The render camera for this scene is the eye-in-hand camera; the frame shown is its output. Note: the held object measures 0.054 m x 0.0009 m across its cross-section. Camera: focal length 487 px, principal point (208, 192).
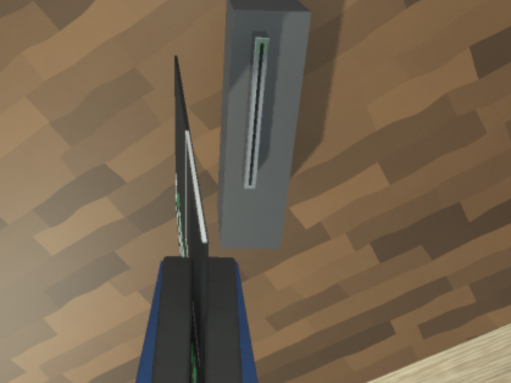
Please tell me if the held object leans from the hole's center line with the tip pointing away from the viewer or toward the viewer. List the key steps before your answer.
If it were straight, the held object would be seen about 24° from end-on
It's seen about 27° from end-on
Its tail end leans 27 - 24 = 3° away from the viewer, so its tip points toward the viewer
Answer: Toward

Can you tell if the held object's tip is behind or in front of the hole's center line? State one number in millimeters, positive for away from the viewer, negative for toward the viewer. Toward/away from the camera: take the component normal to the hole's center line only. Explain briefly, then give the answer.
Tip at (176, 140), hole at (255, 119)
Gap along the axis ≈ 22.3 mm
Pushed straight in, it lands at (178, 114)
Its miss has a component of 14.9 px toward the viewer
Scale that way ≈ 2.62 px/mm
Offset = 14.9 / 2.62 = 5.7 mm
Answer: -5.7

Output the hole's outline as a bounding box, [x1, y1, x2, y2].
[248, 46, 263, 183]

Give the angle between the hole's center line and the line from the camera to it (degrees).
23°

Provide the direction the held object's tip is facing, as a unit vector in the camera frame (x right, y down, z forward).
[-0.10, -0.54, 0.84]

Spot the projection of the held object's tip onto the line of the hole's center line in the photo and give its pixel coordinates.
(263, 145)

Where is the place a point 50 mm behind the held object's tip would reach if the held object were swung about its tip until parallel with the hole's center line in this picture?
(170, 230)
